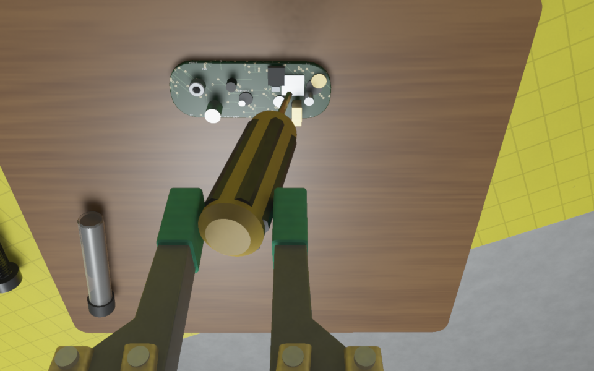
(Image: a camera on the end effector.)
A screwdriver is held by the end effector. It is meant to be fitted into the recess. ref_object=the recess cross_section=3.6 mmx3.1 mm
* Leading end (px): (289, 93)
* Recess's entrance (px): (196, 89)
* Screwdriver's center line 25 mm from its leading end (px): (279, 117)
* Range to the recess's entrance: 23.1 cm
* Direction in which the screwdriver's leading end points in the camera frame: [0.15, -0.53, 0.83]
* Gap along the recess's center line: 6.6 mm
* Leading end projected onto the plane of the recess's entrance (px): (289, 86)
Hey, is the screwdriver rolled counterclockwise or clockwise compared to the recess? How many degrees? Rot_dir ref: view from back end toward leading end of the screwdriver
Hard to tell from this view: somewhere between 30° clockwise and 10° counterclockwise. I'd look again from closer, or from another side.
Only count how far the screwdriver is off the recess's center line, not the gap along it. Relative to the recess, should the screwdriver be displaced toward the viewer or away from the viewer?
Away from the viewer
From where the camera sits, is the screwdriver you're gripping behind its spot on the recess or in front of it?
In front
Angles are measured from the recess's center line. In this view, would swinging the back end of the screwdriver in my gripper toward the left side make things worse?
Yes
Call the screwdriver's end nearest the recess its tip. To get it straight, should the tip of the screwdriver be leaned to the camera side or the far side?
Lean it 3° to the camera side.
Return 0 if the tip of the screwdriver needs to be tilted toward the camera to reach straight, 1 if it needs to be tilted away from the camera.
0
